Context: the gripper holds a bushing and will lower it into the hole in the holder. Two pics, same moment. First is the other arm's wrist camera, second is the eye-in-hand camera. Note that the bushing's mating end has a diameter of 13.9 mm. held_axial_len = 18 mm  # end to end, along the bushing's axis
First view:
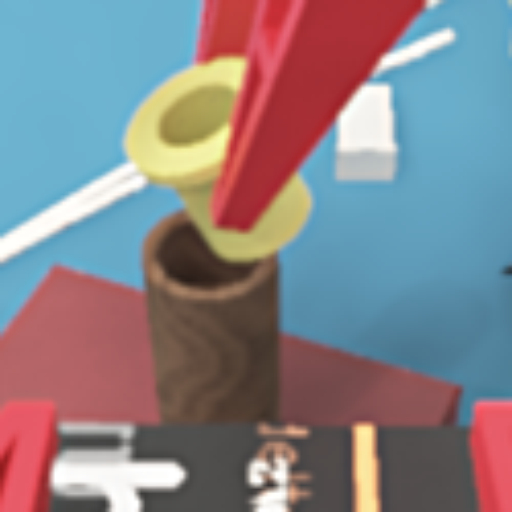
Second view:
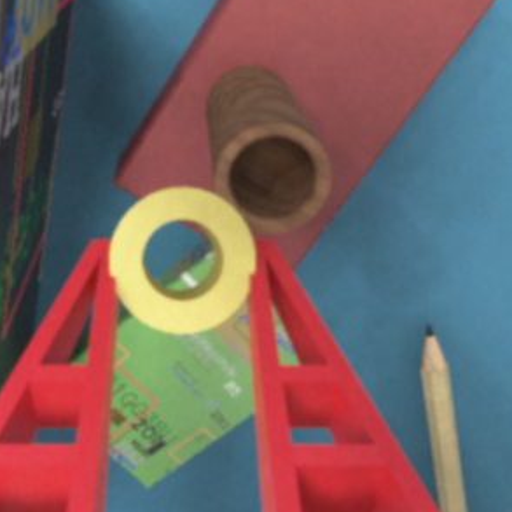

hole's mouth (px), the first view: (210, 250)
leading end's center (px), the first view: (259, 217)
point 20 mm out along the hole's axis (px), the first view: (203, 140)
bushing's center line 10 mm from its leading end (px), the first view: (225, 162)
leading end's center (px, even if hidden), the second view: (178, 254)
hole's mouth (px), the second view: (272, 180)
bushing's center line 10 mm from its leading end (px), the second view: (180, 257)
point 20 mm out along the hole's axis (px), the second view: (287, 224)
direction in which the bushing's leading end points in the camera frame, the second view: [-0.03, 0.02, 1.00]
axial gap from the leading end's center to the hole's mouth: 20 mm
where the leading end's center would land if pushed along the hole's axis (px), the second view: (179, 207)
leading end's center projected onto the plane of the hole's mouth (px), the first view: (261, 326)

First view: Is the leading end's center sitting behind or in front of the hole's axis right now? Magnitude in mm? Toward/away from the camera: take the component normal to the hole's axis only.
15 mm in front

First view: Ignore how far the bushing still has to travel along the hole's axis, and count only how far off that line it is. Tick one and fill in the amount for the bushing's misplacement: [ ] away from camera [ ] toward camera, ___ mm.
Toward camera, 15 mm

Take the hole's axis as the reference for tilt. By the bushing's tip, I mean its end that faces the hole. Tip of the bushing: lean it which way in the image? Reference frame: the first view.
Left

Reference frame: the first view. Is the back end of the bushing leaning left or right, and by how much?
Left, 22°

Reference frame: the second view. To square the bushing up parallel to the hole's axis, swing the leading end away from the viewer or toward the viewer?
toward

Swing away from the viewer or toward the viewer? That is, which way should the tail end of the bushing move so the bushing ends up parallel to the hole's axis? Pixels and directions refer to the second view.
away

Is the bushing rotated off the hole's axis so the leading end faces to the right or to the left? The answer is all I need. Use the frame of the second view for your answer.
left

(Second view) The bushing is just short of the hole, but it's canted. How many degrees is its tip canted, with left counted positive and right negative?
+5°
